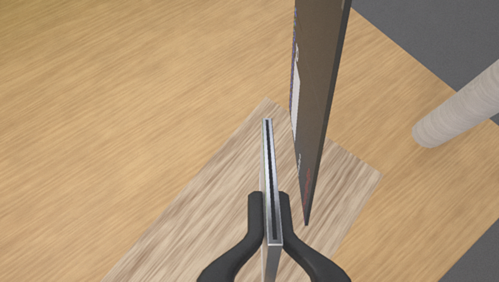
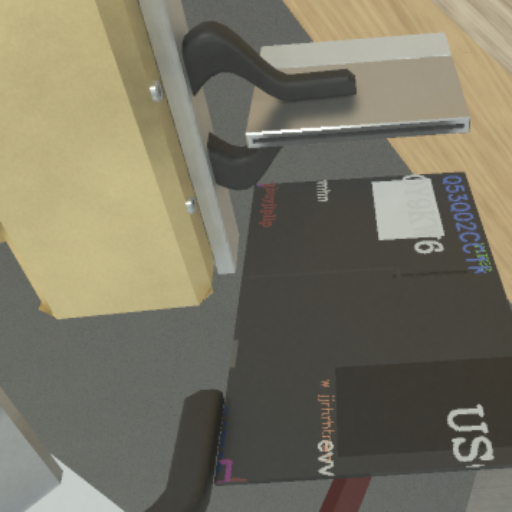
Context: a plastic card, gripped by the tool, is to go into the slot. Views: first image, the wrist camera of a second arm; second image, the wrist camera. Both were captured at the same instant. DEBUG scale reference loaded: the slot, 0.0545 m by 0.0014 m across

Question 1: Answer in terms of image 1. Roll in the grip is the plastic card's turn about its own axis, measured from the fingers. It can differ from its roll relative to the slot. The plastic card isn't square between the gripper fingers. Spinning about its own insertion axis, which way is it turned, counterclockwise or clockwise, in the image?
counterclockwise
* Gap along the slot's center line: 7.9 mm
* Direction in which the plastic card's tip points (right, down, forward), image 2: [-0.04, -0.65, 0.76]
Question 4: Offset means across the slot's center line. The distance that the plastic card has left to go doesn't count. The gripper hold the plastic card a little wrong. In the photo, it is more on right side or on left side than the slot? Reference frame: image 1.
Right side
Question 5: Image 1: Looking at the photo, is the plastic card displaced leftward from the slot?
No
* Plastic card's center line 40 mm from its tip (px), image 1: (307, 40)
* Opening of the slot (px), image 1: (270, 167)
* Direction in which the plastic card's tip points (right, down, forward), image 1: [0.06, 0.71, 0.70]
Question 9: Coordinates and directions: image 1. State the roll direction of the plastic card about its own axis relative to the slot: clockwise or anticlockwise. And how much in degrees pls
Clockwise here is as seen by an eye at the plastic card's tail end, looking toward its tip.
Clockwise, 1°
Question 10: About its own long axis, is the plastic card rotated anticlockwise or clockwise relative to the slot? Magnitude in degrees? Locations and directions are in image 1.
Clockwise, 1°
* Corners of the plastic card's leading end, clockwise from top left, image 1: (289, 109), (291, 109), (307, 221), (304, 221)
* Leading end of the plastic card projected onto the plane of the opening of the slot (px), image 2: (358, 161)
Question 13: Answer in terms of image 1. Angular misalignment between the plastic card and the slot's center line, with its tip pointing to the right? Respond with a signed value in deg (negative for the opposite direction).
+3
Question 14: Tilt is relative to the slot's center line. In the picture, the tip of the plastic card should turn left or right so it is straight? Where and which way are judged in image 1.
left
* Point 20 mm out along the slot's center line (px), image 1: (273, 127)
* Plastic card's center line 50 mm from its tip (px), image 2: (372, 313)
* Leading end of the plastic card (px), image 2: (359, 179)
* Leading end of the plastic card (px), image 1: (296, 154)
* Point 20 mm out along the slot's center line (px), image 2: (360, 178)
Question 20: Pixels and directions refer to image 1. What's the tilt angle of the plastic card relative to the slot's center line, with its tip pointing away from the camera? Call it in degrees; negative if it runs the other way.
-1
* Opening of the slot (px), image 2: (357, 133)
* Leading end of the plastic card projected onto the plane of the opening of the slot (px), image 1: (293, 168)
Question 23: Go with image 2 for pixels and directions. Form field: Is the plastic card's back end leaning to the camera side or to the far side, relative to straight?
The back end leans 3° to the camera side.
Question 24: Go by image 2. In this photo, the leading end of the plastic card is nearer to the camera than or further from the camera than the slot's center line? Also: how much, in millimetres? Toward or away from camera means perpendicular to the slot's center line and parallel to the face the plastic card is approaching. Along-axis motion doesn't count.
Further, 8.6 mm
